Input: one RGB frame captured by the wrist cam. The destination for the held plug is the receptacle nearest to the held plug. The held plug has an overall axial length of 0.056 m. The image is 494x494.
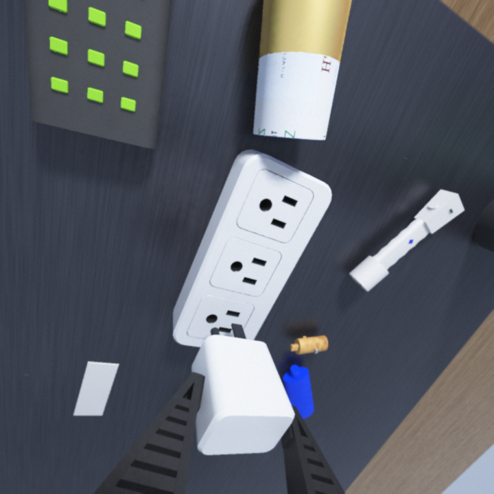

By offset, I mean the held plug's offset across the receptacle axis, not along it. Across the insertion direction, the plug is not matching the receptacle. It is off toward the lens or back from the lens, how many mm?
Back from the lens, 3 mm.
